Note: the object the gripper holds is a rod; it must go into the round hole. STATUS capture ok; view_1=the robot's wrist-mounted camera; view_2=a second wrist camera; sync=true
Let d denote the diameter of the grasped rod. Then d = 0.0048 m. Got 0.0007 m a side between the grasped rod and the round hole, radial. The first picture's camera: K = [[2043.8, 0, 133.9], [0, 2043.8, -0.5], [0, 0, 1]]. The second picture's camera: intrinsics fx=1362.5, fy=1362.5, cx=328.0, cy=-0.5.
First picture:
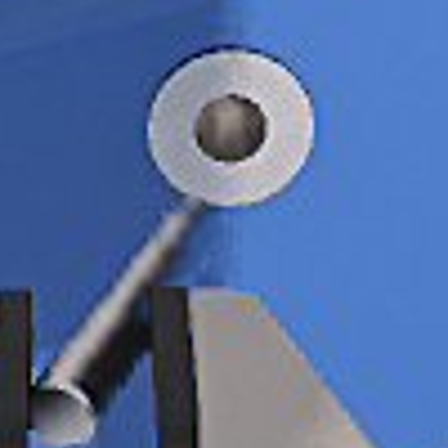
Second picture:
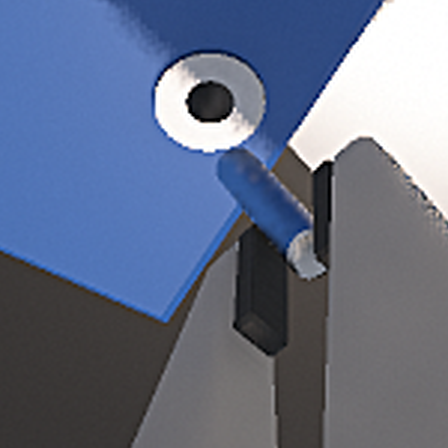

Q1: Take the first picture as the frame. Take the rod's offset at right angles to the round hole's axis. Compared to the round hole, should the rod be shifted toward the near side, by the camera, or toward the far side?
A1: Toward the far side, 1.0 mm.

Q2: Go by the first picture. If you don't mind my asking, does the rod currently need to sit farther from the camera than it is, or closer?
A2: farther

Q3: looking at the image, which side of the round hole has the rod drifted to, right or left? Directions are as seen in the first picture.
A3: left

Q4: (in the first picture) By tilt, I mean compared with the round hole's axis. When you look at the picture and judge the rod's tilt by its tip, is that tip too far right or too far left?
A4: The tip is too far right.

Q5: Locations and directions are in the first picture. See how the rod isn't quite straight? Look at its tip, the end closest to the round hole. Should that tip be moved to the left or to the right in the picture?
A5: Left
